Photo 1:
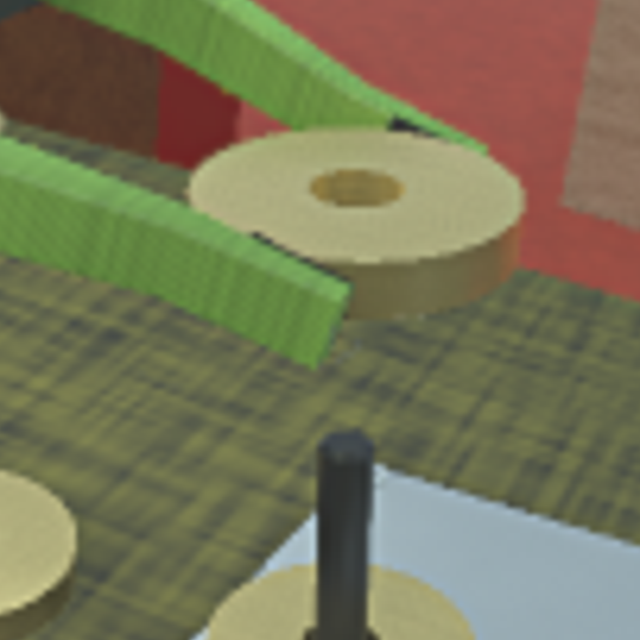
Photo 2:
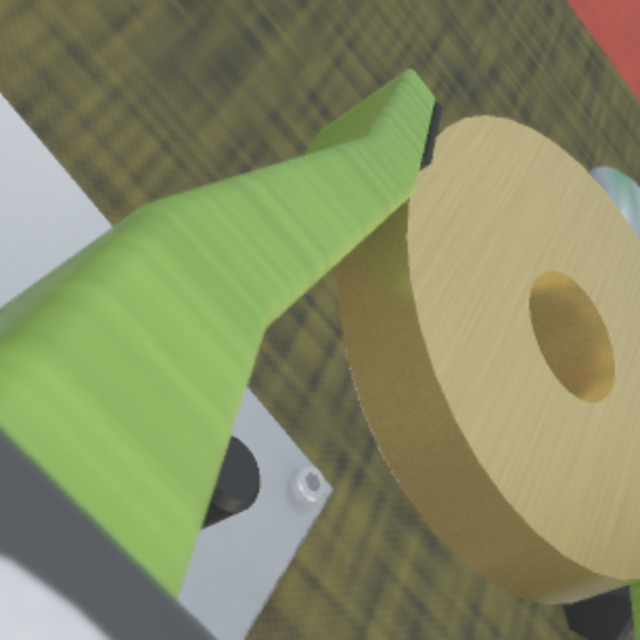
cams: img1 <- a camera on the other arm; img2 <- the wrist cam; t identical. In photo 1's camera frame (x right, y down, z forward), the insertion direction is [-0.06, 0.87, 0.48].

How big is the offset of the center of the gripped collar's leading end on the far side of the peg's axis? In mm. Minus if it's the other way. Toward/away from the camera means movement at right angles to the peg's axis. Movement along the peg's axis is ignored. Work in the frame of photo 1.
-3.5

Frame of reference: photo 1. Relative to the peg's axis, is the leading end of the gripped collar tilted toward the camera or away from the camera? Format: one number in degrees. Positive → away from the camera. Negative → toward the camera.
0
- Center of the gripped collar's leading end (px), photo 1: (354, 243)
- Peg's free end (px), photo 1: (347, 440)
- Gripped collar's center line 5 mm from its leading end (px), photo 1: (355, 211)
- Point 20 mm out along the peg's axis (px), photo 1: (351, 328)
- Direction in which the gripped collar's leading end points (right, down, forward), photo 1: [-0.05, 0.87, 0.49]
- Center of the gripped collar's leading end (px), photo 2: (504, 366)
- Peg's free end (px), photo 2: (235, 469)
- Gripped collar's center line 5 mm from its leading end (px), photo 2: (544, 348)
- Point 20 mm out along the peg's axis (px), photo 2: (365, 407)
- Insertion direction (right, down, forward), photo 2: [-0.77, 0.41, 0.48]
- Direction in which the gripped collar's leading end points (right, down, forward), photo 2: [-0.78, 0.40, 0.48]
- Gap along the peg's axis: 35.8 mm
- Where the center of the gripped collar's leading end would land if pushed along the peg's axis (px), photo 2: (259, 480)
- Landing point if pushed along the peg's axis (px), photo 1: (346, 453)
